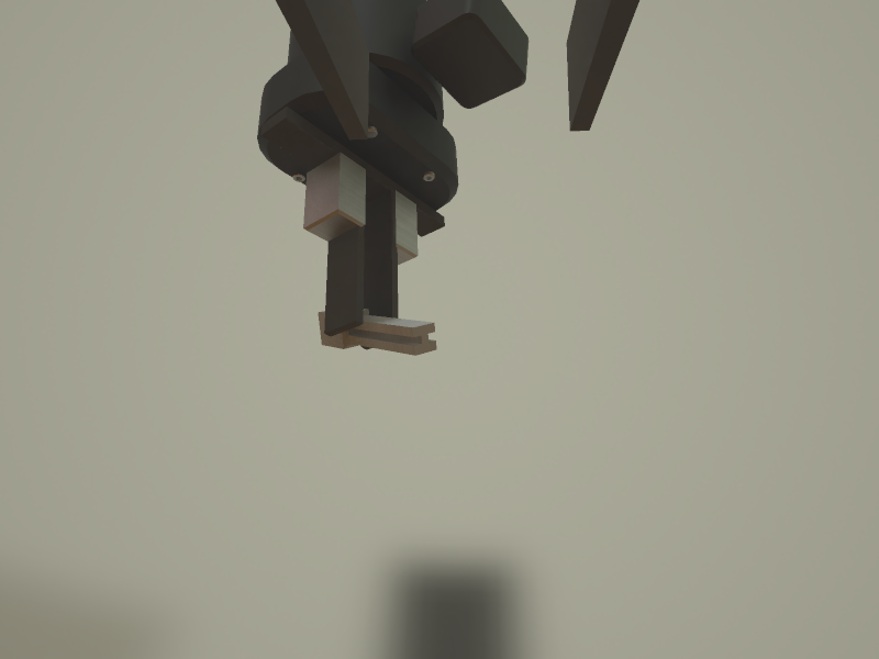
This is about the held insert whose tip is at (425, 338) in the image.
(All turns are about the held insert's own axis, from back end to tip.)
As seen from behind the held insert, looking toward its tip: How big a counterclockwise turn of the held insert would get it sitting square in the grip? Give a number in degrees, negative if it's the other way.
28
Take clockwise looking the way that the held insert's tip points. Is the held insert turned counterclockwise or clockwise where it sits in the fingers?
Clockwise
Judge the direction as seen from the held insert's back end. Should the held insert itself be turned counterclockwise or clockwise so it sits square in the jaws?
Counterclockwise
